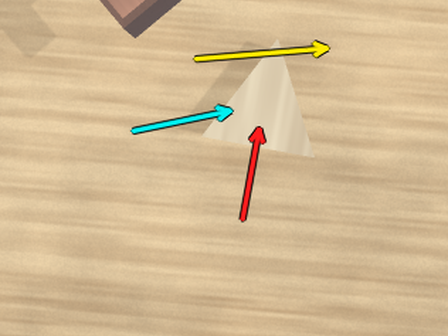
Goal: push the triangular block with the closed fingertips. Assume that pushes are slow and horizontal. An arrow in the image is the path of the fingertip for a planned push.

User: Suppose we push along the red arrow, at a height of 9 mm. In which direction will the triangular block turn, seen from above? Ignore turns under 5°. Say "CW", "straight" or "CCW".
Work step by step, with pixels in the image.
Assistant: The push goes from (242, 219) to (259, 129).
In the image, it goes mostly up.
The center of mass is at (262, 111).
The push's line passes through the center of mass.
Pushing up, through the center of mass, slides it with almost no turn.
Answer: straight
